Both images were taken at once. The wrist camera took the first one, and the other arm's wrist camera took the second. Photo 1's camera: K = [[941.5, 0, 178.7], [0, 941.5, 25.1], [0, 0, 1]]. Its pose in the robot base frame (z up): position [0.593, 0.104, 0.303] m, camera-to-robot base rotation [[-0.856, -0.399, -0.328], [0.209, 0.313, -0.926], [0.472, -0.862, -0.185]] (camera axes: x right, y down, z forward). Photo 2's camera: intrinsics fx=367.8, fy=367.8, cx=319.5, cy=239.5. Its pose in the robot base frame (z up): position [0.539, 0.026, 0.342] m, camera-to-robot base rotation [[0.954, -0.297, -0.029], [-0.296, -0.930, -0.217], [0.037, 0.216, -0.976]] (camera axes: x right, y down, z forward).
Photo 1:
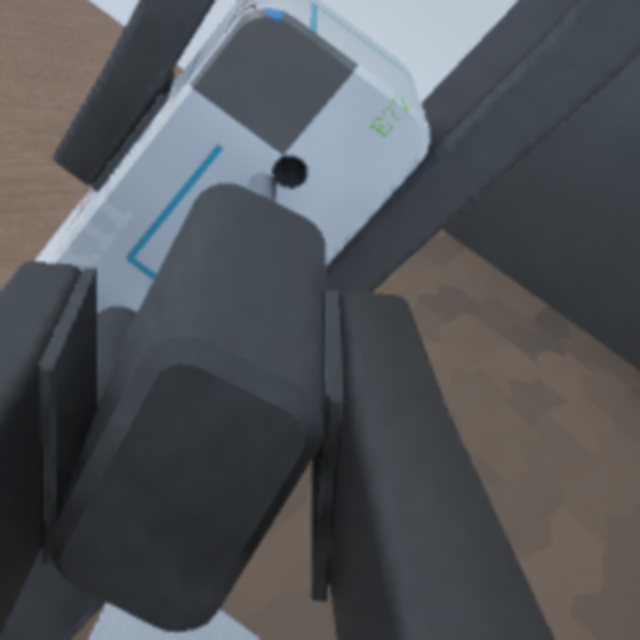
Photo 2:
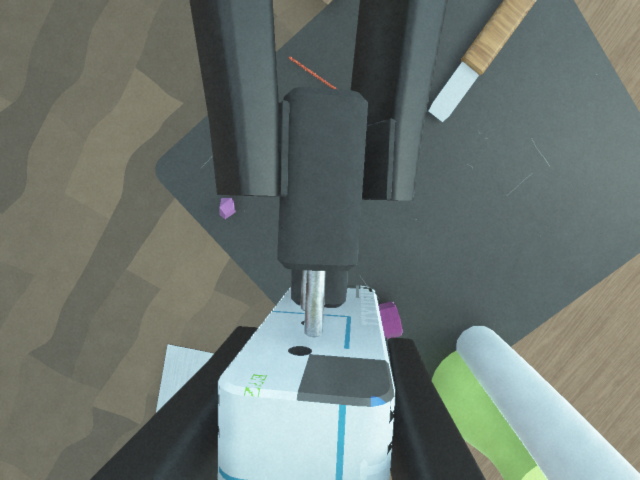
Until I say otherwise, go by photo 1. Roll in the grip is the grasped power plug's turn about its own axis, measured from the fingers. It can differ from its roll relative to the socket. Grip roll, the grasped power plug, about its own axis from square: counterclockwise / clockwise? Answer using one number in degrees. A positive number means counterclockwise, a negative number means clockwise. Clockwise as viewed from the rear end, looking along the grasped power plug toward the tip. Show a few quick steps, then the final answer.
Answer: Across its tip, its midline runs from [221, 231] to [247, 244]
Square in the fingers, that would run from [220, 236] to [248, 239]
So it's rolled about 23° clockwise
=> -23
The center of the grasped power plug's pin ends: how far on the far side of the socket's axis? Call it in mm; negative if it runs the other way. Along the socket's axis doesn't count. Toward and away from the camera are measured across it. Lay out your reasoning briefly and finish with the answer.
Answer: Photo 1: tip at [234, 238], socket at [251, 217]
Photo 2: tip at [310, 320], socket at [306, 335]
Let g be the gap along the axis, d the offset away from photo 1's camera, and s the offset to the right in photo 1
s ≈ -1.9 mm
In photo 1 it looks 3.4 mm out along the axis: 0.44 g + 0.9 d + 0.01 s = 3.4
In photo 2 it looks 3.7 mm out along the axis: 0.93 g + 0.33 d - 0.13 s = 3.7
Solving: g = 2.9 mm, d = 2.4 mm
=> +2.4
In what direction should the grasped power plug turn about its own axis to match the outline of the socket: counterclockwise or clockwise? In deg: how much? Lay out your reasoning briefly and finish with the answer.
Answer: Across its tip, its midline runs from [221, 231] to [247, 244]
Matched to the socket, that would run from [223, 229] to [245, 246]
So it's rolled about 11° counterclockwise
=> 11° clockwise
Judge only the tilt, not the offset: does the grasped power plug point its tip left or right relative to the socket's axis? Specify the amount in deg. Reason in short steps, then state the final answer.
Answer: Tip at [234, 238]
50 mm back along its center line: [183, 476]
If it were straight, that would be at [189, 480]
The difference has a component of 6.2 px left
At about 10.42 px/mm, that's 6.2 / 10.42 = 0.6 mm
Its rear end leans asin(0.6 / 50) = 1° that way, so its tip points right
=> 1° right
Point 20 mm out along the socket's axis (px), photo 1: [240, 286]
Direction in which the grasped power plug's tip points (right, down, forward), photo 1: [0.15, -0.24, 0.96]
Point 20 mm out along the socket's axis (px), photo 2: [308, 256]
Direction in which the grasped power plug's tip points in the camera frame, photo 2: [-0.05, 0.99, 0.11]
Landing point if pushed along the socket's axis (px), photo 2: [309, 331]
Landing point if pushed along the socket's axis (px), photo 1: [236, 229]
